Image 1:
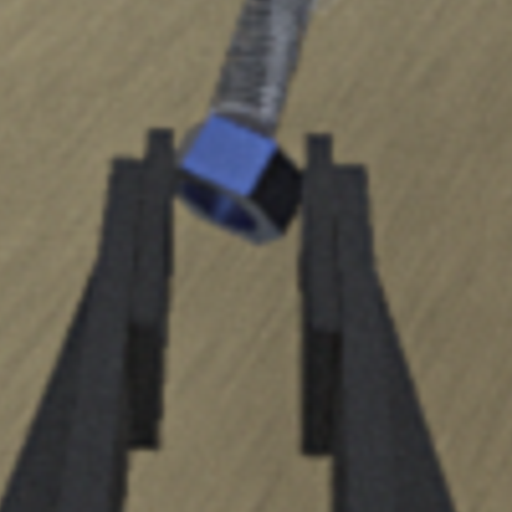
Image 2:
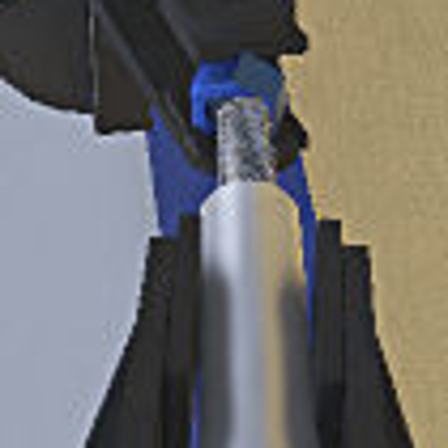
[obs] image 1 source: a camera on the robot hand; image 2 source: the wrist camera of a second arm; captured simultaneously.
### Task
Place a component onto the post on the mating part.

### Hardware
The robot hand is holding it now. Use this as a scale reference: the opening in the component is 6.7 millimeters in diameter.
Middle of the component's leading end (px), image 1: (251, 153)
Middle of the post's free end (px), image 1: (238, 132)
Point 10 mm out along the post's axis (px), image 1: (207, 231)
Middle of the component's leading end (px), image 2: (232, 116)
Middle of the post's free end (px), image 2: (244, 117)
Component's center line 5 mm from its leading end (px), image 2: (243, 84)
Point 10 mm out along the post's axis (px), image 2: (242, 68)
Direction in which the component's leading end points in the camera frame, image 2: [-0.22, 0.74, -0.63]
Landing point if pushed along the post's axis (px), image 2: (233, 130)
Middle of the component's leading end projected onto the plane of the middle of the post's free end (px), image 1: (259, 126)
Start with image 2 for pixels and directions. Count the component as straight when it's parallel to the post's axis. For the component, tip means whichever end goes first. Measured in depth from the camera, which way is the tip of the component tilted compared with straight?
Away from the camera
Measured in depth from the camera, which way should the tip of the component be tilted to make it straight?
Toward the camera
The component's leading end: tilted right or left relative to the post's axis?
Left
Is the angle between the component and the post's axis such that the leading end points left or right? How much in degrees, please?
15° left
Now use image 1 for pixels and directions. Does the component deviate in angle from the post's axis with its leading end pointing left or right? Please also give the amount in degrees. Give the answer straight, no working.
12° right
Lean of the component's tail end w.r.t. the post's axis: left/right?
Left
